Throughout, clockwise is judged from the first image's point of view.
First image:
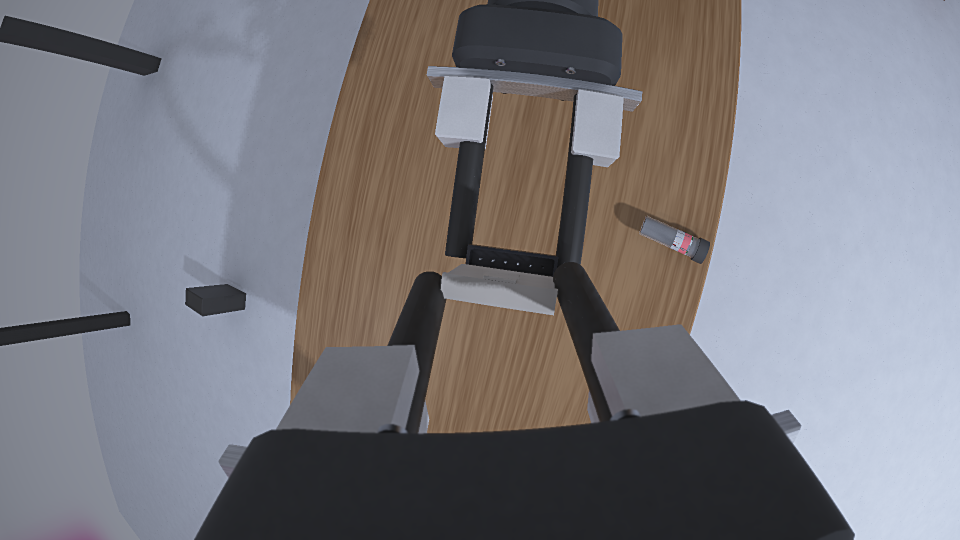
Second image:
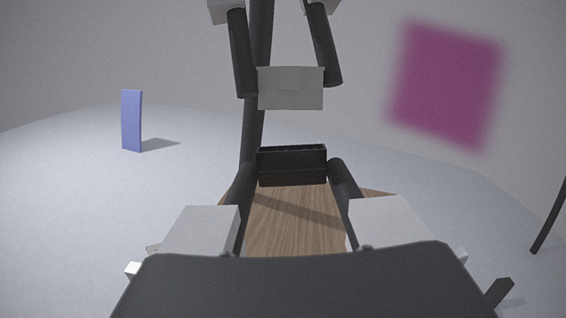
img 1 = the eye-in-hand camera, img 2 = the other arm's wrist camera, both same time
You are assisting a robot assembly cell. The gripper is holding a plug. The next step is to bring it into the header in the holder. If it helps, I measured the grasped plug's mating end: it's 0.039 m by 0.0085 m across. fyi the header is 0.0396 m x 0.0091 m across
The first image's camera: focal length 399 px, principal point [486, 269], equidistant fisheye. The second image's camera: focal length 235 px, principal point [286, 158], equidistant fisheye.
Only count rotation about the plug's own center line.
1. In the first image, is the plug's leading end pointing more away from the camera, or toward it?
Away
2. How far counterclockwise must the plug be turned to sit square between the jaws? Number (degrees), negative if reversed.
11.0
